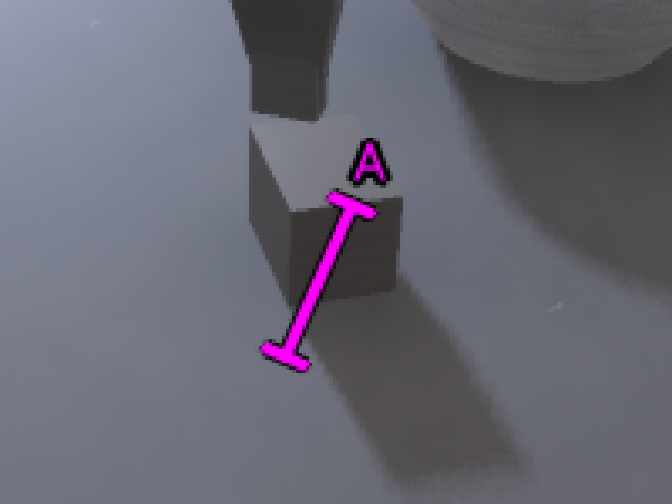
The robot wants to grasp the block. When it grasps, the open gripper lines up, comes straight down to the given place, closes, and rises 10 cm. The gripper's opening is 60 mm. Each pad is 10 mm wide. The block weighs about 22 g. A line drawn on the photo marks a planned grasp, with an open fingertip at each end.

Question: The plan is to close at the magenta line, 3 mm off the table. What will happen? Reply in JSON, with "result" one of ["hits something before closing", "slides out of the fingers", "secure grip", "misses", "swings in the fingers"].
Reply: {"result": "hits something before closing"}
